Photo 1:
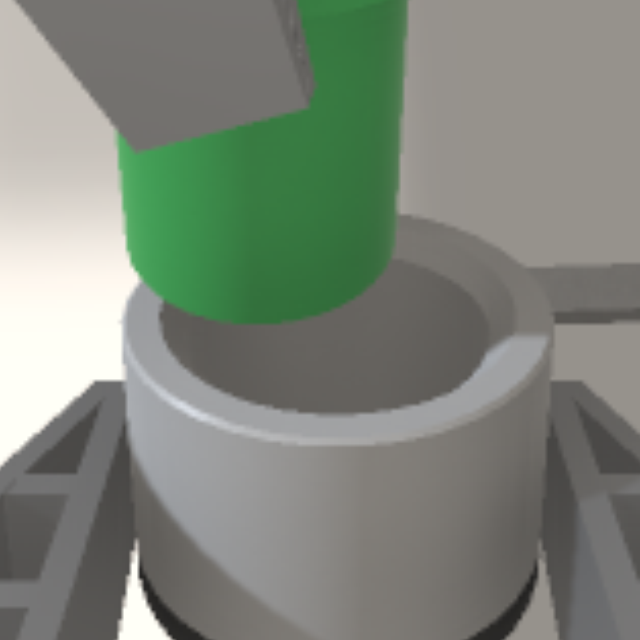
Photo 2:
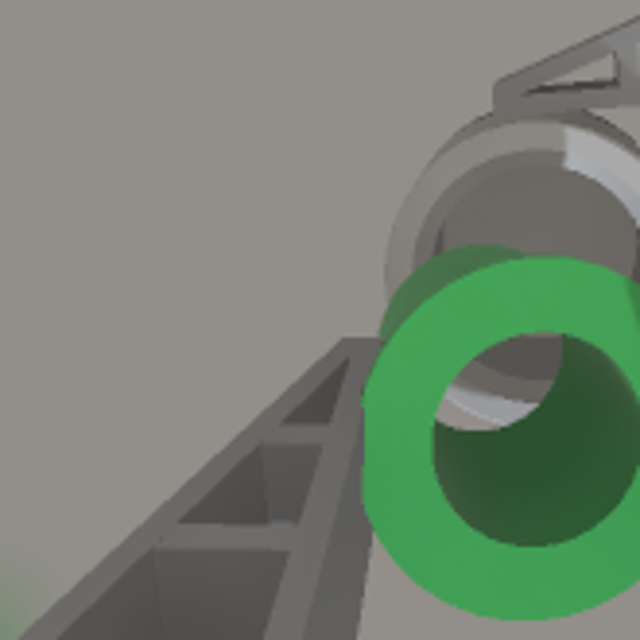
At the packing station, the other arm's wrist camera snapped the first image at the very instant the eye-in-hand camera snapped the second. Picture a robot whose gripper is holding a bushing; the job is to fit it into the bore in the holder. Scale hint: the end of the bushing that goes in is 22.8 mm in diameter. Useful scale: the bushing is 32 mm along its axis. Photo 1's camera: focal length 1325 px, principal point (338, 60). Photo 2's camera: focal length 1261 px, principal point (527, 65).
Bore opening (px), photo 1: (337, 306)
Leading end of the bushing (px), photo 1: (261, 229)
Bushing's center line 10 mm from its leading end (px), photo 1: (259, 134)
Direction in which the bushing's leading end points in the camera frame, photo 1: [-0.02, 0.84, 0.55]
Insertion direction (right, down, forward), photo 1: [0.00, 0.93, 0.36]
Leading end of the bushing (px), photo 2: (481, 347)
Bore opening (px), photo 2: (539, 277)
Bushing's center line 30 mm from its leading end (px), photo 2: (534, 432)
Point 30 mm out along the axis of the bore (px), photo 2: (538, 354)
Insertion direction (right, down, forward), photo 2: [0.01, -0.06, 1.00]
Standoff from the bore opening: 3.3 mm
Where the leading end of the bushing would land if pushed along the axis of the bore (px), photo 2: (483, 339)
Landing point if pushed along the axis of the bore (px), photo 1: (262, 263)

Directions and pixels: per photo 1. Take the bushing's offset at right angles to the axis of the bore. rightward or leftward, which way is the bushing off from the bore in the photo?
leftward

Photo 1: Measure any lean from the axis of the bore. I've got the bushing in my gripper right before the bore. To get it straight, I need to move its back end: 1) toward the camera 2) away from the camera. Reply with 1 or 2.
2

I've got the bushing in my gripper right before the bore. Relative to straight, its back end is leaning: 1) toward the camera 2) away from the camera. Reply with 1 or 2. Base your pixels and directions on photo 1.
1

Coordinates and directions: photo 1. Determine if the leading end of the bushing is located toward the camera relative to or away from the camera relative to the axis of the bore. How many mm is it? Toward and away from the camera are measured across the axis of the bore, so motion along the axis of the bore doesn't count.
Away, 7.2 mm

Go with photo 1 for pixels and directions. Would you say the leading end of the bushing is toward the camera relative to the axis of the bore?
No
